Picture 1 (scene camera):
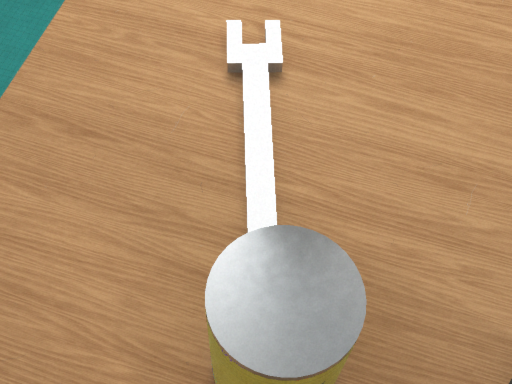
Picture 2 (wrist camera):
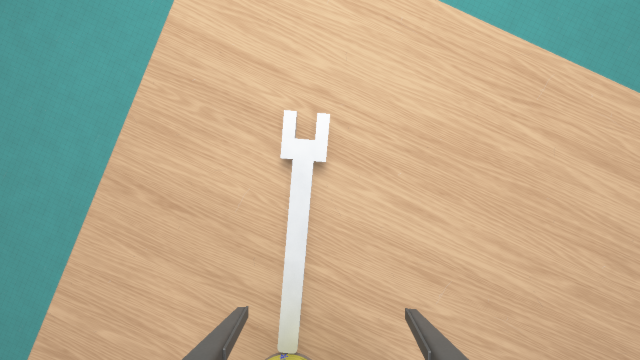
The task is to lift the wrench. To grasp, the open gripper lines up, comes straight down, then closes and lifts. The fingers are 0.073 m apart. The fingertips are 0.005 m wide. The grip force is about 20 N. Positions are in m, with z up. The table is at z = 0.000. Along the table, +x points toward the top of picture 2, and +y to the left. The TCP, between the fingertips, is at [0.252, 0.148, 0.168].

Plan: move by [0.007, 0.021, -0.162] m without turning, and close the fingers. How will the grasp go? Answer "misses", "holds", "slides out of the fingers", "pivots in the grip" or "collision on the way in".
holds

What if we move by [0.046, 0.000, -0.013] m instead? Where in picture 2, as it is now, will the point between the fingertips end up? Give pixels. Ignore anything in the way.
[326, 209]

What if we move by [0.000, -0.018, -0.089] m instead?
[350, 256]
